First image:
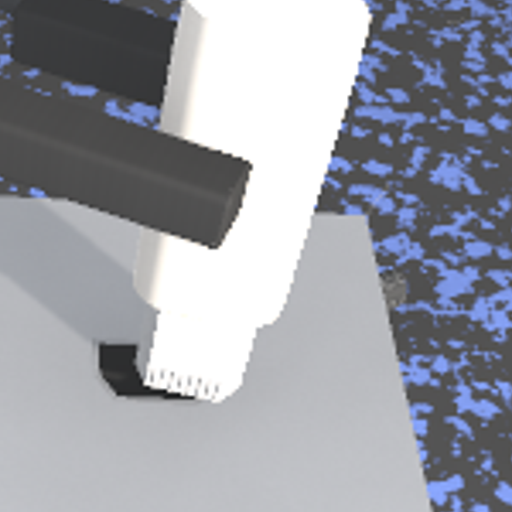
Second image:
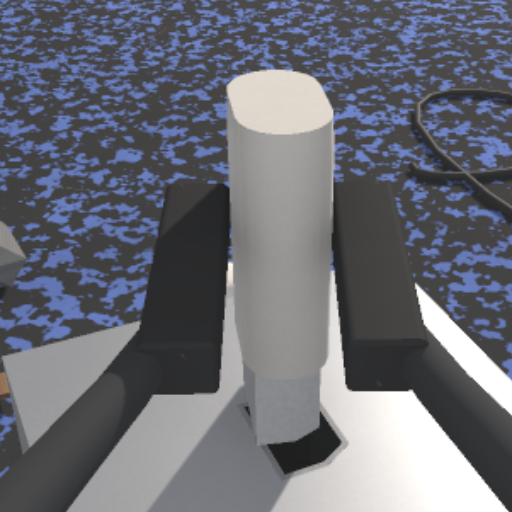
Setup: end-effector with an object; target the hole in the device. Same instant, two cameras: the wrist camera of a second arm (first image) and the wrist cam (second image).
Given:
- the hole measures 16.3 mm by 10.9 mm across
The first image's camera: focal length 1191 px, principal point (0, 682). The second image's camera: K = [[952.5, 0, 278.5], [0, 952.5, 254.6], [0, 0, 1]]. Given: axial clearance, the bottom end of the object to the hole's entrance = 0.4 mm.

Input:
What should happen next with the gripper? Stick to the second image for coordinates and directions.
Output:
Twist the object 14° anticlockwise, as seen from its tail end. Shift the object 2 mm to the right and 4 mm toward the viewer. Then guide it straight in.
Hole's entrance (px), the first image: (154, 371)
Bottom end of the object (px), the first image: (187, 370)
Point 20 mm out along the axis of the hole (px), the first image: (177, 260)
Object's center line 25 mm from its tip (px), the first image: (222, 227)
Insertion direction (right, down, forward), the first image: [-0.05, 0.53, 0.85]
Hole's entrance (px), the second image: (295, 429)
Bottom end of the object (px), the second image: (281, 408)
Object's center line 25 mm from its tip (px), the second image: (280, 282)
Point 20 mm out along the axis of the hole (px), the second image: (295, 329)
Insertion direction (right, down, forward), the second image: [0.01, 0.84, 0.55]
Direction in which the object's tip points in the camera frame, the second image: [0.01, 0.84, 0.55]
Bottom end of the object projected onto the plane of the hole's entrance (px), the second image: (281, 410)
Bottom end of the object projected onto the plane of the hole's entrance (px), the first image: (187, 372)
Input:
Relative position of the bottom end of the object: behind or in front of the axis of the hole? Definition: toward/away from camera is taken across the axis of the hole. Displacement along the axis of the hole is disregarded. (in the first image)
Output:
Behind
